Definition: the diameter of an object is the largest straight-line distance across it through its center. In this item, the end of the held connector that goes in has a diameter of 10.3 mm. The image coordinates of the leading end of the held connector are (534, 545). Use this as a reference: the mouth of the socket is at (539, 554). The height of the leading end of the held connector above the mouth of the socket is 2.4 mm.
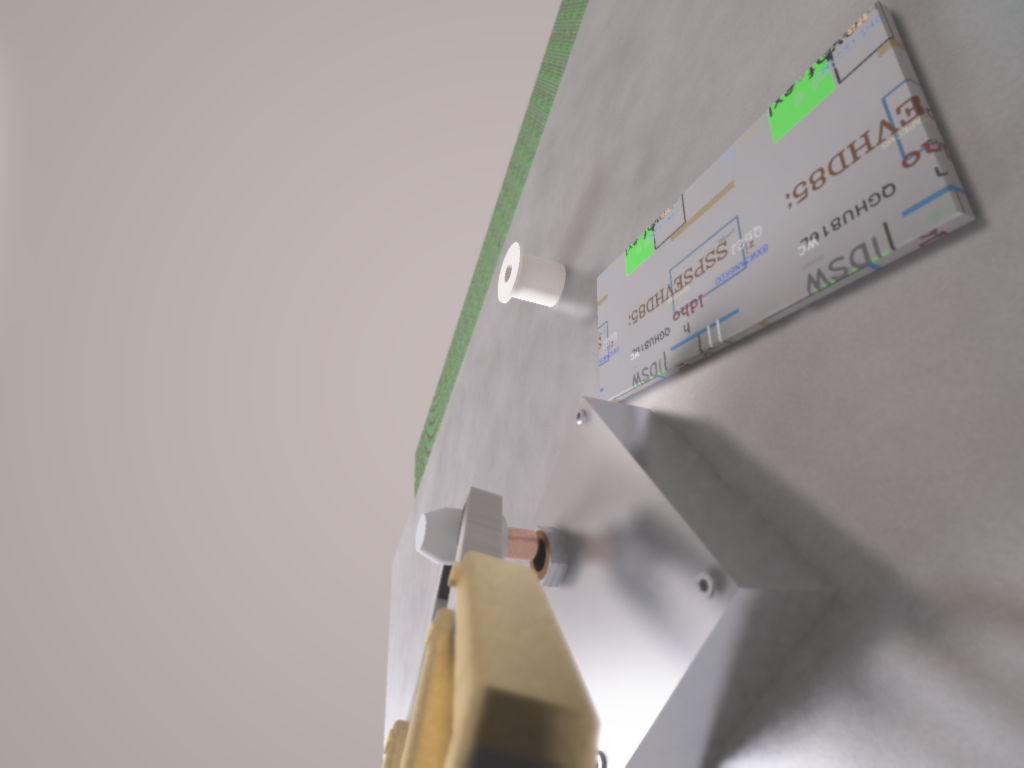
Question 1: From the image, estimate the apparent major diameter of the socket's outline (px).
34 px

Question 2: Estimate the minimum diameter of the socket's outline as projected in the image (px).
13 px

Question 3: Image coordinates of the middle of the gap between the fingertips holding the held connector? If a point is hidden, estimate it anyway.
(470, 533)

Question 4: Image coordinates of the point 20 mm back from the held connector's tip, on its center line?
(480, 539)

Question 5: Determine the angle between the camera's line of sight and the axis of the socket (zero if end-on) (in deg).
65.0°

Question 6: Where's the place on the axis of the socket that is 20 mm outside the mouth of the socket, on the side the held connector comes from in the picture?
(484, 551)

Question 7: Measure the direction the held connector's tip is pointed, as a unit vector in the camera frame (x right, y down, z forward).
[0.91, 0.23, 0.36]

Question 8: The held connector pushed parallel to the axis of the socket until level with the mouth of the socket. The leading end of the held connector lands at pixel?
(540, 545)

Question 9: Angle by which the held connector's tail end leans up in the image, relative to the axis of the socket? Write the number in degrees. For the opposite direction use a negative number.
2.3

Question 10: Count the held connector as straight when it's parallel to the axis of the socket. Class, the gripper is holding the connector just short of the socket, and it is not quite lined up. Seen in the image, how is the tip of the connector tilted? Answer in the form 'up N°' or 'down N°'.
down 2.3°

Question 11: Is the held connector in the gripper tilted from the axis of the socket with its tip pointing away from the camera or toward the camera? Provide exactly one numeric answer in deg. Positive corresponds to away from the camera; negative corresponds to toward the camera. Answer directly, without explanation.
2.8

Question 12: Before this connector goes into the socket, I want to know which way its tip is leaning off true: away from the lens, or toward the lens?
Away from the lens

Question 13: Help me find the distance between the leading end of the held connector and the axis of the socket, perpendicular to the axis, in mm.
3 mm
